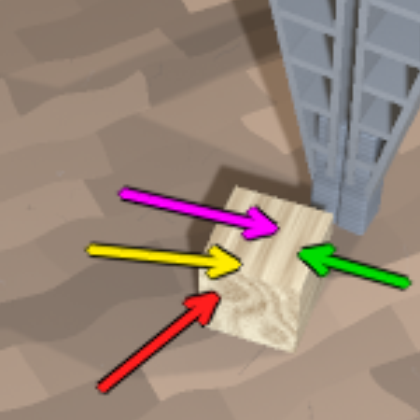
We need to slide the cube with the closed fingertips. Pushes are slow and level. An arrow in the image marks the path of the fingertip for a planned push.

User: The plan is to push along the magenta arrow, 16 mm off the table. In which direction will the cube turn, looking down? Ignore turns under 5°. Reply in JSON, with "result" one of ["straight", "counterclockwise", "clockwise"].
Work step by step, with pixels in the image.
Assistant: The push goes from [124, 193] to [271, 228].
In the image, it goes mostly right.
The center of mass is at [265, 270].
The push's line passes above the center of mass.
Pushing right, above the center of mass, turns it clockwise.
Answer: {"result": "clockwise"}
